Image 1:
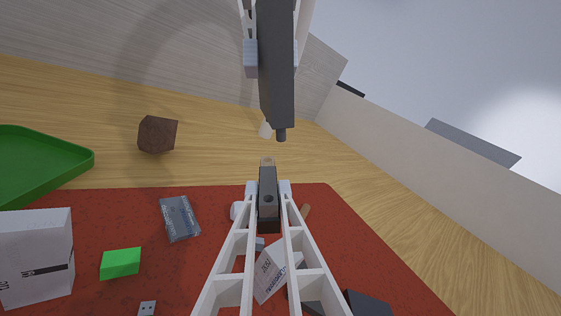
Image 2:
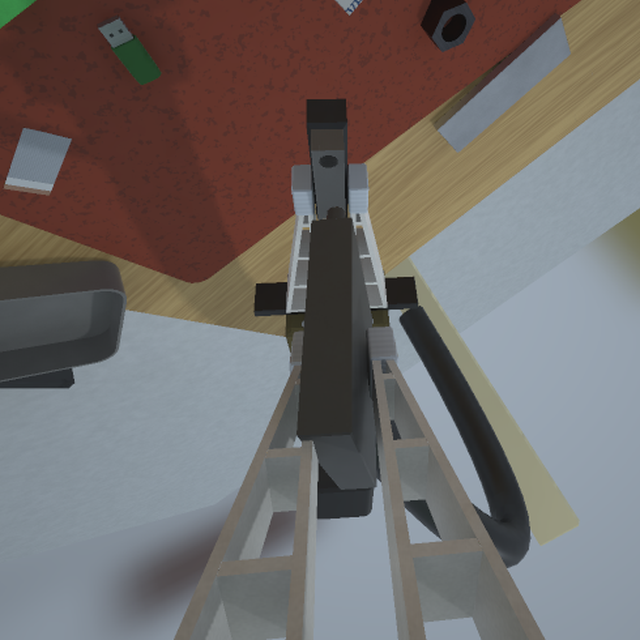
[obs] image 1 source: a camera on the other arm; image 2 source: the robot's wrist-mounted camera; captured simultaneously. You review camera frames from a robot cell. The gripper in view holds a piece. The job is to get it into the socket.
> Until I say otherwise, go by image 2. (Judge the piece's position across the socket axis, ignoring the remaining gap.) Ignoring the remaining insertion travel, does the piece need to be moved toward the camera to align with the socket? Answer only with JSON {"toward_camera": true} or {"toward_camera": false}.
{"toward_camera": false}
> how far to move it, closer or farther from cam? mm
farther, 9 mm
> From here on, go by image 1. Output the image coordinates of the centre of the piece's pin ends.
(274, 129)
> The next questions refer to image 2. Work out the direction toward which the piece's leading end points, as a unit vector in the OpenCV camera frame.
[-0.04, -0.81, 0.59]
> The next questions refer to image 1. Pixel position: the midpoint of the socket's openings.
(267, 176)
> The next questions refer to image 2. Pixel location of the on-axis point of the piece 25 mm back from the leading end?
(345, 320)
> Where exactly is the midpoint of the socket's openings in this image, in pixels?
(330, 199)
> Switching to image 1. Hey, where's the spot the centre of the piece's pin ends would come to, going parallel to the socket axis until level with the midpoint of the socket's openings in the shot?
(274, 168)
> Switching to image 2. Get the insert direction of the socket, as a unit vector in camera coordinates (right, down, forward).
[-0.08, -0.87, 0.48]
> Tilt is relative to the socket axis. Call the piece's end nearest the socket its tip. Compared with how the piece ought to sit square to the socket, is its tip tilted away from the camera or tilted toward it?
Away from the camera
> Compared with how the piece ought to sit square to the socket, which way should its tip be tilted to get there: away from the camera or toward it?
Toward it
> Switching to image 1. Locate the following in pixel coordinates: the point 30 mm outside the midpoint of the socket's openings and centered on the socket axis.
(267, 135)
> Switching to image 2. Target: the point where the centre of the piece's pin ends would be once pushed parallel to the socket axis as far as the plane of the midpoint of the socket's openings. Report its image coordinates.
(343, 183)
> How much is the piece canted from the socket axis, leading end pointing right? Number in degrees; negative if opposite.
3
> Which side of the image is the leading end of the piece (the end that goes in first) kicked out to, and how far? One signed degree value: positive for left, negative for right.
-3°
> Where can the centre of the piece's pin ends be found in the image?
(346, 254)
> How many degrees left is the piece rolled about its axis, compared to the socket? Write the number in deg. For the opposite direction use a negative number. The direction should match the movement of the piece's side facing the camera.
8
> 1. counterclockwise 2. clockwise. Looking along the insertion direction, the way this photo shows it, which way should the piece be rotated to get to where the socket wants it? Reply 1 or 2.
2
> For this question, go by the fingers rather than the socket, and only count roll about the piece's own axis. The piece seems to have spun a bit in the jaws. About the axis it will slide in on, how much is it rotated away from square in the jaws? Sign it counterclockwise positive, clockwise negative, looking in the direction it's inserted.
7°
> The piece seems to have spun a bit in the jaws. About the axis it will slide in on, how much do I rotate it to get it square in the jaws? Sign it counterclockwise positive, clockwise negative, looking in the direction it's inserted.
-7°
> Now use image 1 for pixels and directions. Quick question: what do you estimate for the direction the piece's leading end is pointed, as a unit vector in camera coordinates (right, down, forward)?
[0.04, 0.90, 0.42]
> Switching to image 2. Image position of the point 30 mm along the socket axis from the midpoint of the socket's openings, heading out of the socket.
(332, 268)
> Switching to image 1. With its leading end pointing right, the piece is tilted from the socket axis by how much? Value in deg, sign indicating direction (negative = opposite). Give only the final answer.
3
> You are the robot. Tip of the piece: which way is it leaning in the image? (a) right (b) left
a
